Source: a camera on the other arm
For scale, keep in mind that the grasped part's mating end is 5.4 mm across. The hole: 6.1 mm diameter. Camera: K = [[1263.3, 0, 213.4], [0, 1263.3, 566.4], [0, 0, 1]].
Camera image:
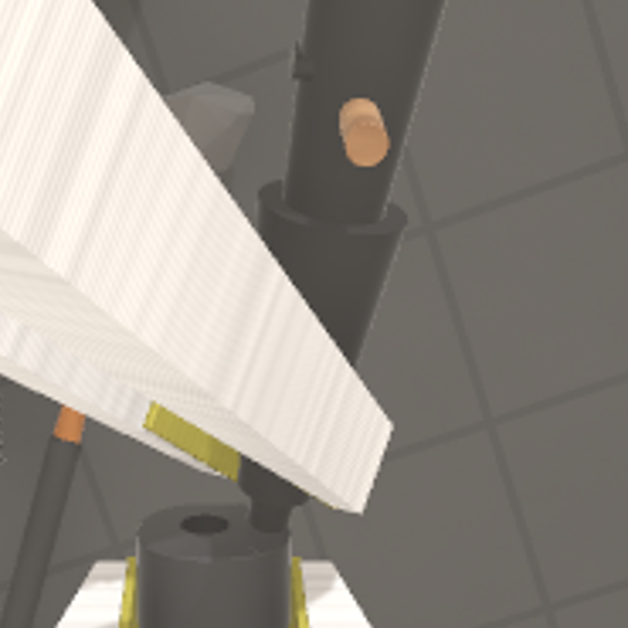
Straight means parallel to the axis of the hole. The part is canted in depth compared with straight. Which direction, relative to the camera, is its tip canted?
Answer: Away from the camera
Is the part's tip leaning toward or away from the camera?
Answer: It's leaning away from the camera.
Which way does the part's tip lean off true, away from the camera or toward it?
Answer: Away
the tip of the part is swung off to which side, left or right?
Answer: left
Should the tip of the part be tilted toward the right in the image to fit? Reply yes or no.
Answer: yes
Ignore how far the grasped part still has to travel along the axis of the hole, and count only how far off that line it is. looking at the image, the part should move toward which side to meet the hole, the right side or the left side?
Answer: the left side
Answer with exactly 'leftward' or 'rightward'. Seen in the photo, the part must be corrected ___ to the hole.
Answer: leftward
